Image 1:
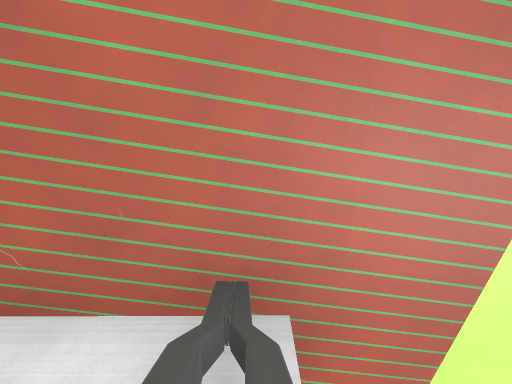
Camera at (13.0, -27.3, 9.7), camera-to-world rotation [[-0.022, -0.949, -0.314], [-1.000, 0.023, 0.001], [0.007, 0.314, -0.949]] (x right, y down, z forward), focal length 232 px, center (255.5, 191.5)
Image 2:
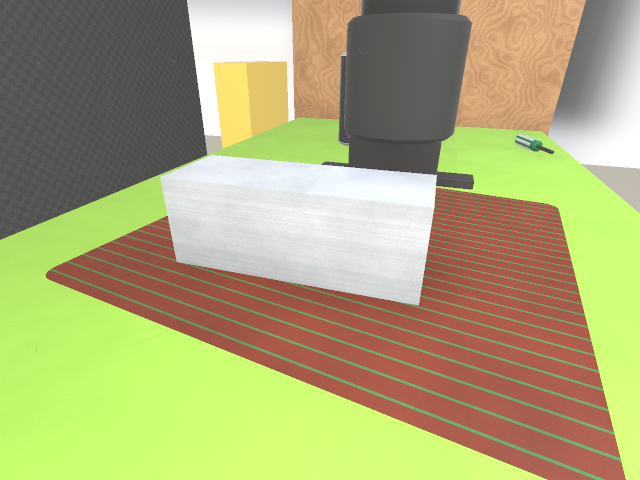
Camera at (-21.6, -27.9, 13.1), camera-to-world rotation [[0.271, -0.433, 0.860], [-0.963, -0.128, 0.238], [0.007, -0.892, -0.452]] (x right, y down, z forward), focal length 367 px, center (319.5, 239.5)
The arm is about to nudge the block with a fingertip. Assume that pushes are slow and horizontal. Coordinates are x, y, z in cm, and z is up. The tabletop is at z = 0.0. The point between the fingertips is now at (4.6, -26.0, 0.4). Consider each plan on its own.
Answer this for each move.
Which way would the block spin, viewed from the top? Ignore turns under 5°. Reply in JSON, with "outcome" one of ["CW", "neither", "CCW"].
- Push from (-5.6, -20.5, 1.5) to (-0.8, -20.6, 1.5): {"outcome": "neither"}
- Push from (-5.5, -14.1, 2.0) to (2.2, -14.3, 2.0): {"outcome": "CW"}
